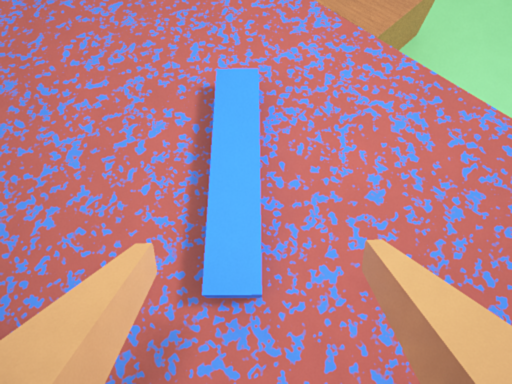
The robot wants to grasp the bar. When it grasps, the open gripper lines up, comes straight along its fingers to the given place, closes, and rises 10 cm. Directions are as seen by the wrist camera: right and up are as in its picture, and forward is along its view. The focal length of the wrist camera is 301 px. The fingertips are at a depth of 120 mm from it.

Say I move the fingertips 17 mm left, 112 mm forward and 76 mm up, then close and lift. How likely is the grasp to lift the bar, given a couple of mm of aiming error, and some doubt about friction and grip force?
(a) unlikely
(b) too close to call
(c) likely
a

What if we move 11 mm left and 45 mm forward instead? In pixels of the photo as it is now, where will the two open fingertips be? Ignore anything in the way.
(162, 239) and (313, 237)

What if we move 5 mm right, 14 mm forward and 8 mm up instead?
(177, 232) and (363, 230)

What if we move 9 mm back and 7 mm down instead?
(147, 281) and (371, 278)

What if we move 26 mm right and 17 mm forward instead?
(225, 249) and (408, 246)
